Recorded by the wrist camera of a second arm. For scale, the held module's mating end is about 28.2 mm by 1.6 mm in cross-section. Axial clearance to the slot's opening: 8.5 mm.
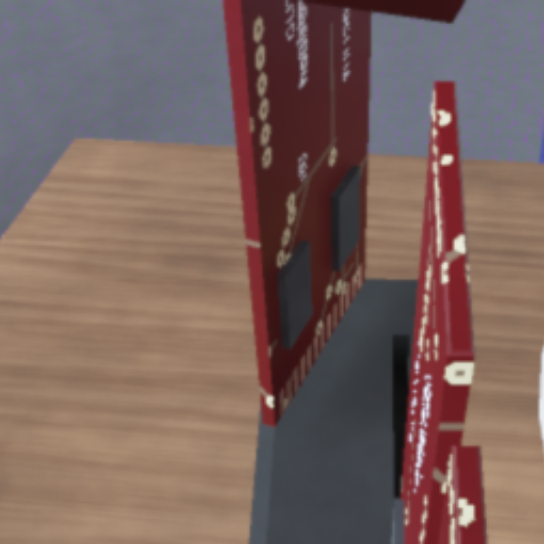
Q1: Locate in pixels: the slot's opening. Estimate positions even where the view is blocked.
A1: (402, 411)
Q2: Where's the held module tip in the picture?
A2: (316, 349)
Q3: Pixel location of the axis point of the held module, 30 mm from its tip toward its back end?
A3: (310, 121)
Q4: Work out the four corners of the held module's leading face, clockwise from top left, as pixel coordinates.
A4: (353, 278), (365, 281), (275, 428), (262, 424)
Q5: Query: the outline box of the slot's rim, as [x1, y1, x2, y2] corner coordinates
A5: [392, 334, 413, 498]
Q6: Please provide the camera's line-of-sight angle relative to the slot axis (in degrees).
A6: 44°
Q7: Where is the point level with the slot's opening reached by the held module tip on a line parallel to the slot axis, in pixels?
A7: (317, 398)
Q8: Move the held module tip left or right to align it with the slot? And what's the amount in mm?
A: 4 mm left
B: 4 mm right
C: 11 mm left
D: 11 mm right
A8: D
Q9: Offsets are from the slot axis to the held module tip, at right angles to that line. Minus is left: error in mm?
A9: -11 mm
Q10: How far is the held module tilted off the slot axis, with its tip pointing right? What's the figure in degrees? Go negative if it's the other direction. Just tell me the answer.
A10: 0
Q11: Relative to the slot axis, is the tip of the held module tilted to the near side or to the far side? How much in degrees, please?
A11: 0°
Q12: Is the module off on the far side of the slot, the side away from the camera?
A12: Yes
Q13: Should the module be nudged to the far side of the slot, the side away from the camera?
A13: No
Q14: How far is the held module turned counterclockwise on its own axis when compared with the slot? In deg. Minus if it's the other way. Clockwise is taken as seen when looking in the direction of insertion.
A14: -22
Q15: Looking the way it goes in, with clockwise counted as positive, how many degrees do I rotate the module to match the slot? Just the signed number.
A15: -22
